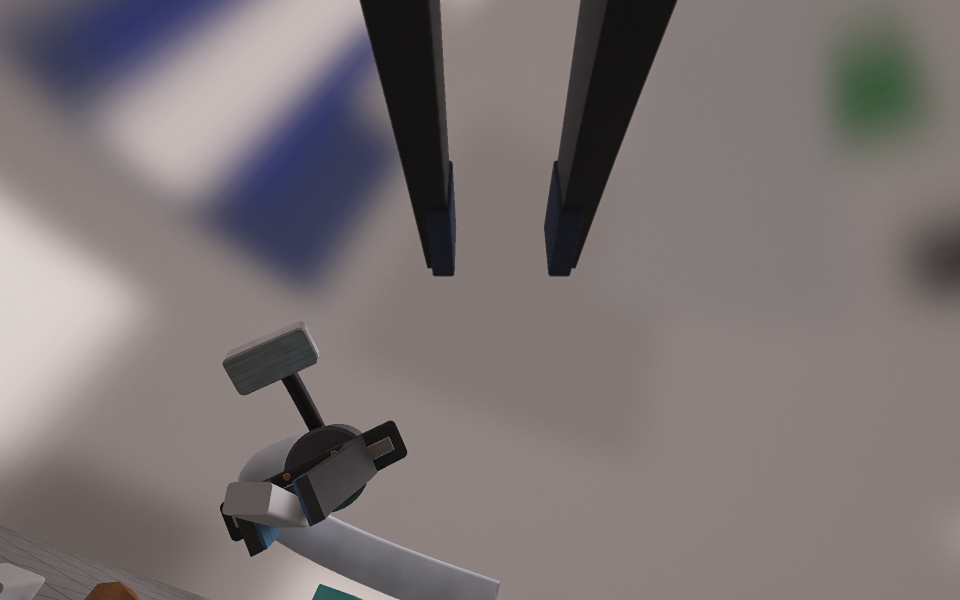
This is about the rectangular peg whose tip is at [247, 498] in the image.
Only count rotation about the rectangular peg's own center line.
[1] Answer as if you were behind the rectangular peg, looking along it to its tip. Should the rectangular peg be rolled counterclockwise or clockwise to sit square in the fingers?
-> clockwise

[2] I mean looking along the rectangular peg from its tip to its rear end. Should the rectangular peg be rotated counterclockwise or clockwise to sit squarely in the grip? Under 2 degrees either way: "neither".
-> counterclockwise

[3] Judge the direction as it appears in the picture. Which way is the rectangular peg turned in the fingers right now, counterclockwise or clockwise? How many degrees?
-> clockwise, 27 degrees

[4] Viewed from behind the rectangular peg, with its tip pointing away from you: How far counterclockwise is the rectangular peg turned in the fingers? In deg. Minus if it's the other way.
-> 27
